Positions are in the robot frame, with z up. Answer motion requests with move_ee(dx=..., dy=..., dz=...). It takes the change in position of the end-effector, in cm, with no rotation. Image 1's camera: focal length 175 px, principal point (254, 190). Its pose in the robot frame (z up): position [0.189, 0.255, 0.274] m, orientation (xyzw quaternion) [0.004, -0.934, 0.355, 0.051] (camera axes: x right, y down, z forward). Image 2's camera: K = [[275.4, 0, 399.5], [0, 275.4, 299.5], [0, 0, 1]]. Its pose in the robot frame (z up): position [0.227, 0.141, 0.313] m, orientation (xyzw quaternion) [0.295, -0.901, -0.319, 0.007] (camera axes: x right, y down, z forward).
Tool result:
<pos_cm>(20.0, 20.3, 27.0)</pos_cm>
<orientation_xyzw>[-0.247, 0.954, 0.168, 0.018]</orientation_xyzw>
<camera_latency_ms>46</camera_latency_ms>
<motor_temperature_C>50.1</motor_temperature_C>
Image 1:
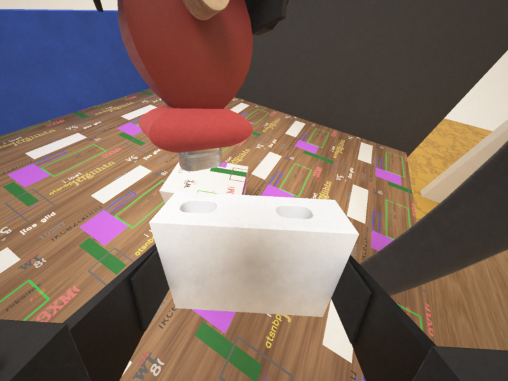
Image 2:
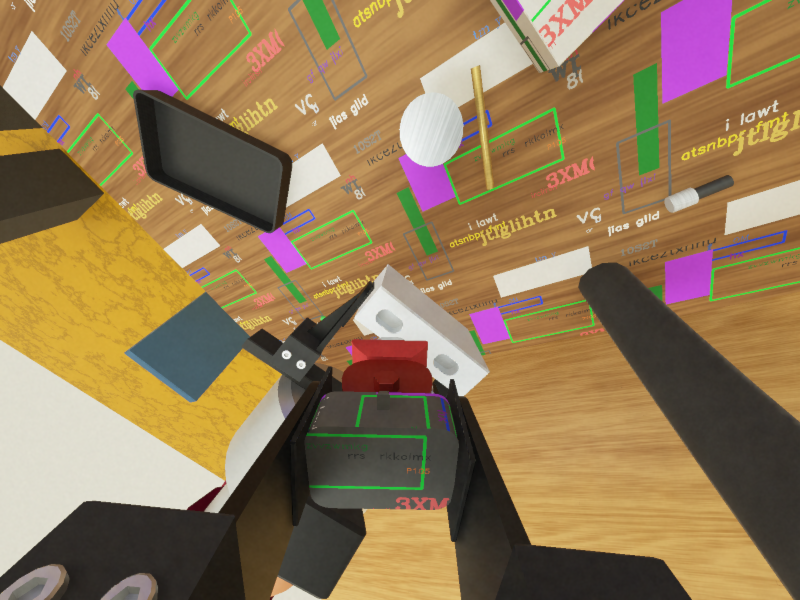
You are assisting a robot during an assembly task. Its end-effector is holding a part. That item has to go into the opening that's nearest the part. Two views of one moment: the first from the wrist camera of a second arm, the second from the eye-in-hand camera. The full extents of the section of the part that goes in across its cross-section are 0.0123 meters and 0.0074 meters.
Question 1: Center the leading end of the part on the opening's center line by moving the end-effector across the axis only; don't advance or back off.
move_ee(dx=0.3, dy=-0.2, dz=-0.1)

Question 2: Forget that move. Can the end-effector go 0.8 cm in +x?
move_ee(dx=0.8, dy=0.0, dz=0.0)
